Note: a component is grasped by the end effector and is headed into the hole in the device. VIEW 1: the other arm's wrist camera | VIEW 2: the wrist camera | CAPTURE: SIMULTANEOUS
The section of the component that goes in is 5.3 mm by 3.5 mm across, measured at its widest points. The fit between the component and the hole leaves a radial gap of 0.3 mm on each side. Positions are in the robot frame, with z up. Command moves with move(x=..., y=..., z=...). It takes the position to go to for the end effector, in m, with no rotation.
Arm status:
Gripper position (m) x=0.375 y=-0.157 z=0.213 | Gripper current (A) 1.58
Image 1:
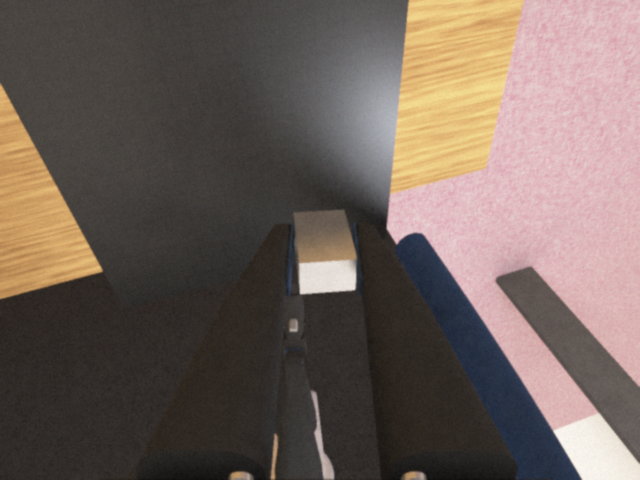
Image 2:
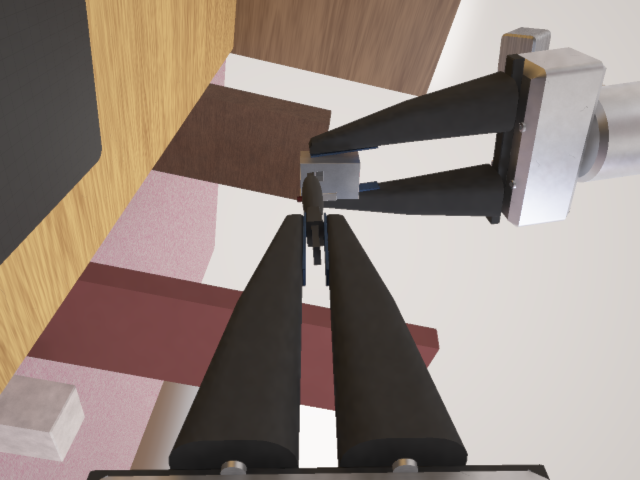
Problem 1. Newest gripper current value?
1.58 A
